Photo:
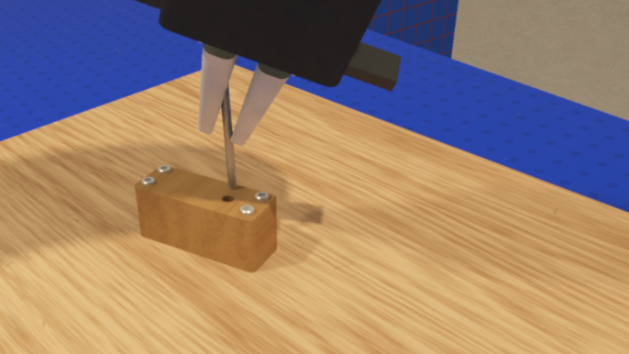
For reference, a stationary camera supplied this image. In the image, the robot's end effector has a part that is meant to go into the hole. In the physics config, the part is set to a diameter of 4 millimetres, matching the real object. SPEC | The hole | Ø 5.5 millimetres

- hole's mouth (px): [228, 198]
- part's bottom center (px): [232, 185]
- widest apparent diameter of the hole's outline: 12 px
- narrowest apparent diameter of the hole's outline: 6 px
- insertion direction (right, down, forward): [0.05, 0.84, 0.54]
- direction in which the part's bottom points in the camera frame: [0.08, 0.84, 0.53]
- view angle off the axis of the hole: 59°
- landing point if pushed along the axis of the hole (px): [232, 188]
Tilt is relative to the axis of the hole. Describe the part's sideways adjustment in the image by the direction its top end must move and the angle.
Right, 2°
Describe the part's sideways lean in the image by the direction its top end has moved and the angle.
Left, 2°
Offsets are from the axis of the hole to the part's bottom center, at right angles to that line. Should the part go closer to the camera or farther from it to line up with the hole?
Closer
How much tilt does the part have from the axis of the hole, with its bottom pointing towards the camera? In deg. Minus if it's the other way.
0
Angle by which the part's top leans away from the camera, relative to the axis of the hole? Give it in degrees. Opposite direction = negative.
0
